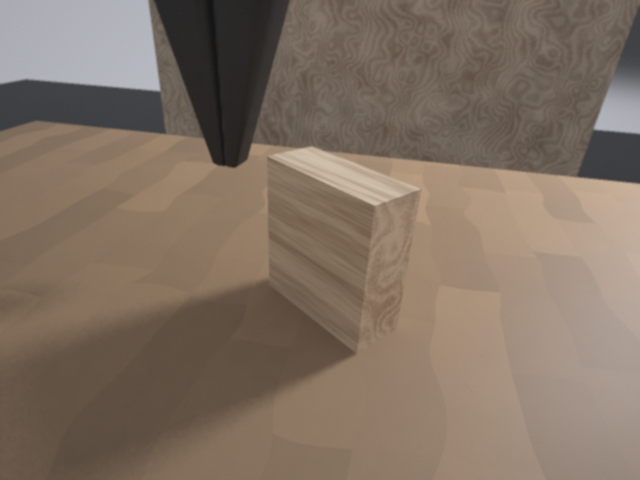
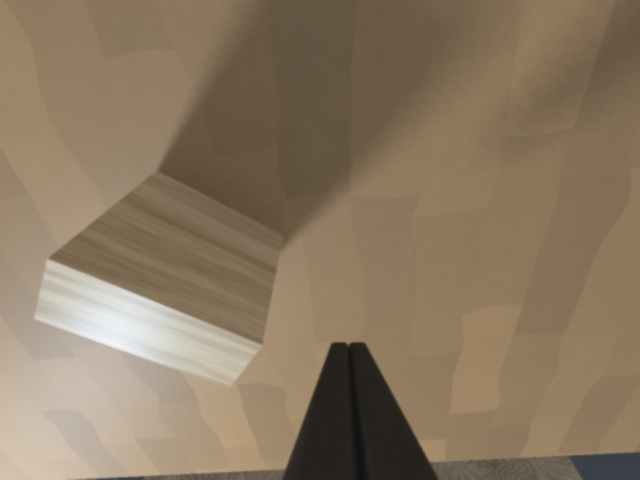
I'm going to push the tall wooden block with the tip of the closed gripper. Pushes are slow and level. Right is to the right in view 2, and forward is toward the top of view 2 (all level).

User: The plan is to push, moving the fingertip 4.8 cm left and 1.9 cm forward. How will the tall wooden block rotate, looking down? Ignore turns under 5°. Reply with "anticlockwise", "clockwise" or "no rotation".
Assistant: no rotation

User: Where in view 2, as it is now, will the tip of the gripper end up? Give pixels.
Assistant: (210, 314)

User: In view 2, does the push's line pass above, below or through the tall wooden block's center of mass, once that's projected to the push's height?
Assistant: Through it

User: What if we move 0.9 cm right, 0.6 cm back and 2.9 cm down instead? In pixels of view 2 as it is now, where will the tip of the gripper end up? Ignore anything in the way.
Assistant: (362, 309)

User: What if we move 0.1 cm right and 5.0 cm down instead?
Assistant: (343, 271)
